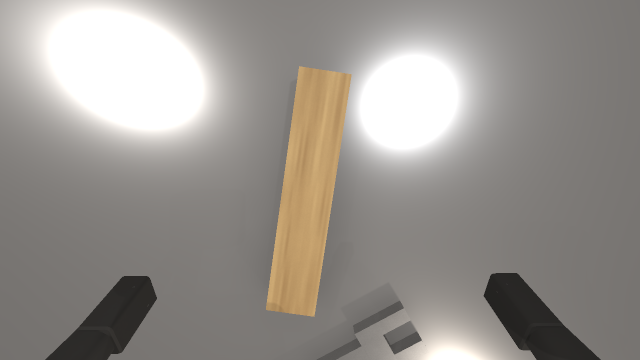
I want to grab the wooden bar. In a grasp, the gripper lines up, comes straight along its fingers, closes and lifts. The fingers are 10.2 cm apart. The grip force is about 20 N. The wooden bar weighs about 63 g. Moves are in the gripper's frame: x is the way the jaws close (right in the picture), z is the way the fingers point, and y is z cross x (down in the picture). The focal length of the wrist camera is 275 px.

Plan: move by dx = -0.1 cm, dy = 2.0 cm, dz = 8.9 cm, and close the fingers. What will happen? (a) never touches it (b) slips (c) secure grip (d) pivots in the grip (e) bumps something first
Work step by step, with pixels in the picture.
Open fingertips: (237, 201) and (398, 199)
Their height above the table: 1.8 cm
Way in: clear.
The fingers overlap it by 0.5 cm from their tips.
Width at the pads: 3.2 cm
Once gripped, the pads press on it about 5° from head-on.
Weight: about 63 g
Center of mass: (307, 194)
The pads can hold that.
Answer: c
